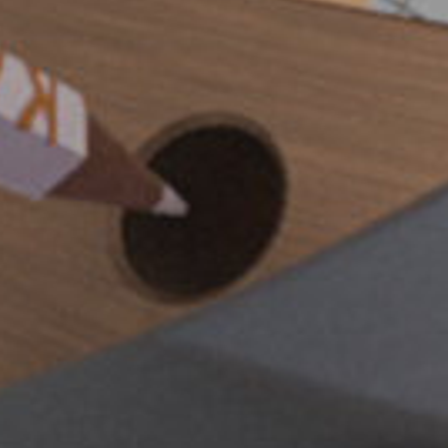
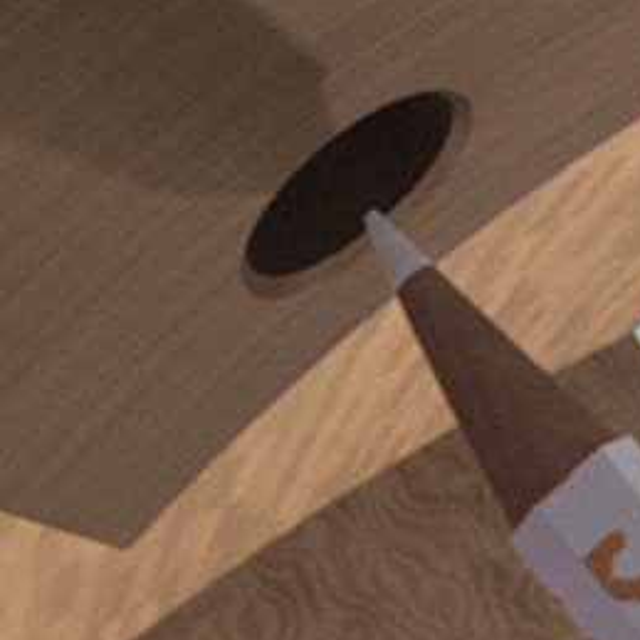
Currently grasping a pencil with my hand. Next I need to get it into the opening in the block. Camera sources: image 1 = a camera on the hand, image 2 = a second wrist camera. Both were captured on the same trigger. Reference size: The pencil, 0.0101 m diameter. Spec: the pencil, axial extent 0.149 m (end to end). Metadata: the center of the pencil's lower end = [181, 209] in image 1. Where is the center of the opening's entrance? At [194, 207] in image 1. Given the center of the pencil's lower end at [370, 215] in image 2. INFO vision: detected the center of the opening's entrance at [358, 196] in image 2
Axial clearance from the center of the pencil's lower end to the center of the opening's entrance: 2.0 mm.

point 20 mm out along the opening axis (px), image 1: [75, 150]
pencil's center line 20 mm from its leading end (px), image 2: [540, 450]
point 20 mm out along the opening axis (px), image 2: [523, 427]
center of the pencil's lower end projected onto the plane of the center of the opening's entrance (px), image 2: [355, 193]
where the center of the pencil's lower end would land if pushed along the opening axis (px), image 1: [192, 214]
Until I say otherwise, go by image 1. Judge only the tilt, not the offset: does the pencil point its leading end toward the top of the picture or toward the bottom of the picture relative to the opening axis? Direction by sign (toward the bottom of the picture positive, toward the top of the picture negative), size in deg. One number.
0
